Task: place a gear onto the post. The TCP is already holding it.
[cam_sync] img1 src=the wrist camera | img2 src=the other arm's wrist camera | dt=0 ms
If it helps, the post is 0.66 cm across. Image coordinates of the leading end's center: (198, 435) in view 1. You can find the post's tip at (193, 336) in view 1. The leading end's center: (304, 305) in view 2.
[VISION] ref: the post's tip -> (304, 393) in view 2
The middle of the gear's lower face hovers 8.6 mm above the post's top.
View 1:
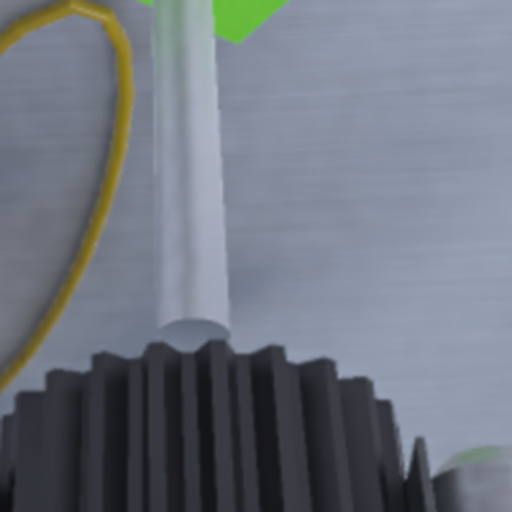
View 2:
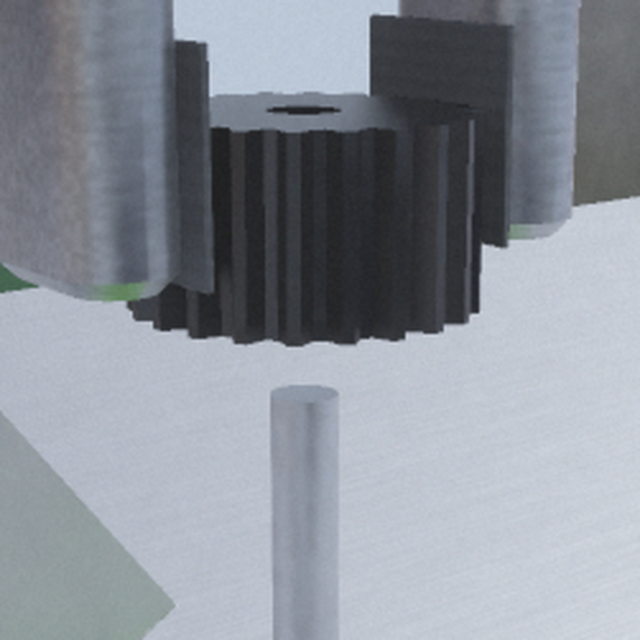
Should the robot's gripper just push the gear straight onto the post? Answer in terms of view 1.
Yes. It's lined up and straight, so push it straight on.
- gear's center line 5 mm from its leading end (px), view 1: (200, 498)
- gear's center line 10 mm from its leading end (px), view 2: (303, 200)
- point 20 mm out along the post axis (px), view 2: (302, 185)
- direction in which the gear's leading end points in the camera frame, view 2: [0.00, 0.96, 0.29]
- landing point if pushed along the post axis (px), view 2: (304, 392)
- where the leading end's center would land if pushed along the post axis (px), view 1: (194, 335)
